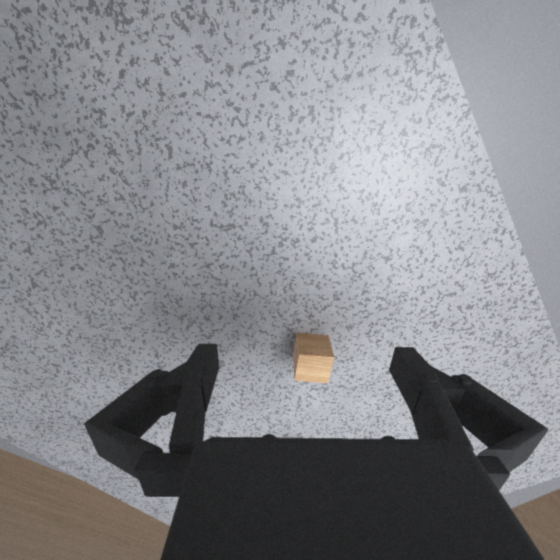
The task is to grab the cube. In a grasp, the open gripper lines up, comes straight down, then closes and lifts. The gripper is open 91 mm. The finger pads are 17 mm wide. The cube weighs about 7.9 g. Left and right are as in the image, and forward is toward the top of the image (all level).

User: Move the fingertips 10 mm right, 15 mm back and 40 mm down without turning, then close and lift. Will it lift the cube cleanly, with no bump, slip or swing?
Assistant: No

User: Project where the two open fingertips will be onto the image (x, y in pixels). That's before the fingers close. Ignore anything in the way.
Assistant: (247, 332) and (379, 334)
